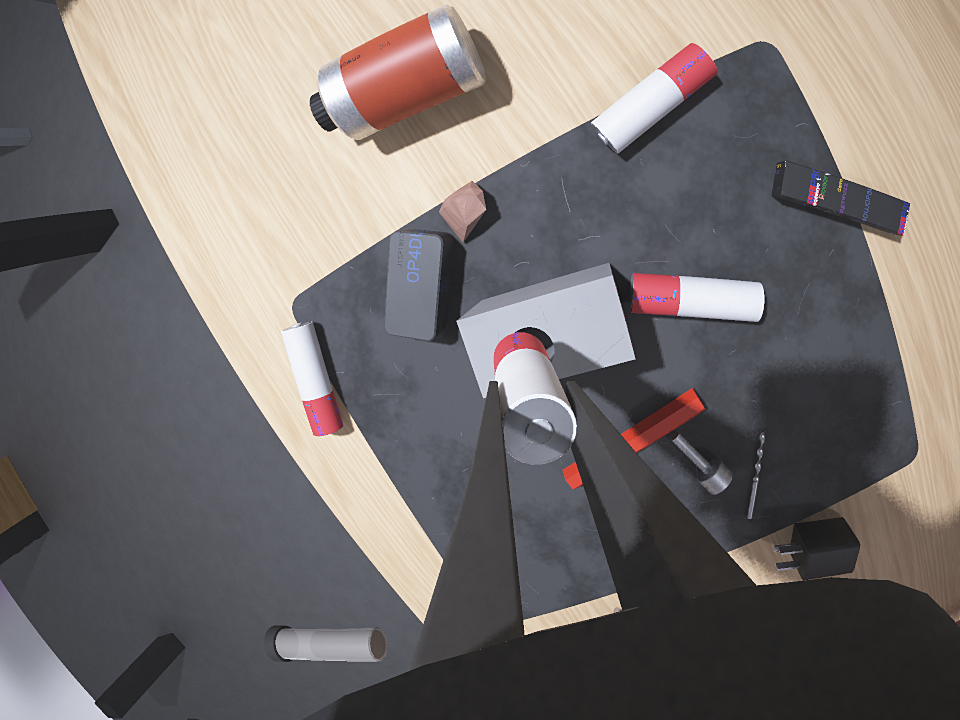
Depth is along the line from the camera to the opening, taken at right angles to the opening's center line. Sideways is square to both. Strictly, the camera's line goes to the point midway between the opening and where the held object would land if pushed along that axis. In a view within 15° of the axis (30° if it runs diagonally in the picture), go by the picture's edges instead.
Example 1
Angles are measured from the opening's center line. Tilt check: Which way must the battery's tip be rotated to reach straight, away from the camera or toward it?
The tip must be rotated 5° toward the camera.
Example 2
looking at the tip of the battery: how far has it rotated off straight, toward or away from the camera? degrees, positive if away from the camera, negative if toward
+5°
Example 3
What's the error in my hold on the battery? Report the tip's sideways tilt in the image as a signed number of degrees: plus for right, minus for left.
-11°
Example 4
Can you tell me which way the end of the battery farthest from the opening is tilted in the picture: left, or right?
Right
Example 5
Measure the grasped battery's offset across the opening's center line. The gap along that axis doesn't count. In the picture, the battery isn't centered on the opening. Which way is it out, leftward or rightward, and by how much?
Leftward, 2.6 mm
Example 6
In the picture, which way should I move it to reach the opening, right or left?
right
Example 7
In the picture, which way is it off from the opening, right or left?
left
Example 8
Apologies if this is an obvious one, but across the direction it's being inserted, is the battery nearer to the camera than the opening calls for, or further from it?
nearer
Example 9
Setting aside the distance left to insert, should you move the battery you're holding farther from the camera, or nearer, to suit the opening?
Farther
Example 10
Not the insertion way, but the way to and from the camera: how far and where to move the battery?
5.2 mm farther from the camera
